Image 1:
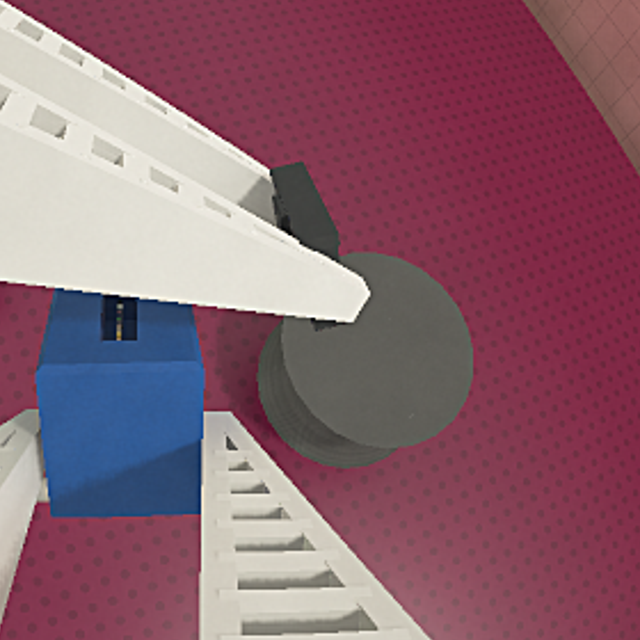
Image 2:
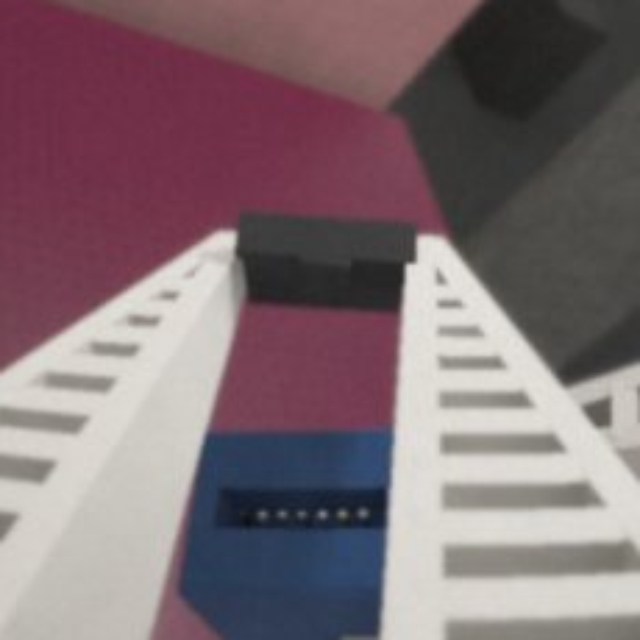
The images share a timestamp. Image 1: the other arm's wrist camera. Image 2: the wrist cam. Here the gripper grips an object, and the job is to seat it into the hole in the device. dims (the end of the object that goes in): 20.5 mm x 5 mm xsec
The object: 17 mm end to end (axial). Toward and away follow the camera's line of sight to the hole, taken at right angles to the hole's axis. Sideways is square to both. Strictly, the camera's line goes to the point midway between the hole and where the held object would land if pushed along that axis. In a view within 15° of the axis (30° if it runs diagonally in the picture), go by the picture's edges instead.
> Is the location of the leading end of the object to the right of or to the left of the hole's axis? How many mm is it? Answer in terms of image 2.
right, 13.0 mm
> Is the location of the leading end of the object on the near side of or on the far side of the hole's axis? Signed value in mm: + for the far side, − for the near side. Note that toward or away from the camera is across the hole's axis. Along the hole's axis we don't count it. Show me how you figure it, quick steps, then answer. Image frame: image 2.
Image 2: leading end at x=324, y=293, hole at x=299, y=508
Image 1: leading end at x=316, y=288, hole at x=119, y=310
Let g be the gap along the axis, d the offset away from image 2's camera, and s the offset to the right in image 2
s ≈ 13.0 mm
In image 2 it looks 24.7 mm out along the axis: 0.48 g + 0.87 d - 0.1 s = 24.7
In image 1 it looks 2.3 mm out along the axis: 0.91 g + 0.15 d - 0.39 s = 2.3
Solving: g = 3.5 mm, d = 28.0 mm
Answer: 28.0
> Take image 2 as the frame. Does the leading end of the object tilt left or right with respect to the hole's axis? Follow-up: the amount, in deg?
left, 6 degrees
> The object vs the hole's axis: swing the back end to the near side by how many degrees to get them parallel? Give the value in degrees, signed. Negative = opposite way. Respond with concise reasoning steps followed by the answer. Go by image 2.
Leading end at x=324, y=293
10 mm back along its center line: x=325, y=261
If it were straight, that would be at x=310, y=245
The difference has a component of 17.5 px to the near side
At about 5.75 px/mm, that's 17.5 / 5.75 = 3.0 mm
Its back end leans asin(3.0 / 10) = 17° that way, so its leading end points to the far side
Answer: -17
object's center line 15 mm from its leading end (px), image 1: x=302, y=207
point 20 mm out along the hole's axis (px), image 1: x=115, y=186
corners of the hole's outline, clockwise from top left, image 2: x=218, y=488, x=387, y=487, x=385, y=528, x=213, y=527
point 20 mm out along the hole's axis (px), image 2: x=257, y=426
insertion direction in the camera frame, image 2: [0.12, 0.76, 0.64]
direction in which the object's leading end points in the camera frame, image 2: [-0.10, 0.58, 0.81]
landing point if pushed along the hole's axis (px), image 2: x=329, y=308
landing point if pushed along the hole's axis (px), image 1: x=314, y=309
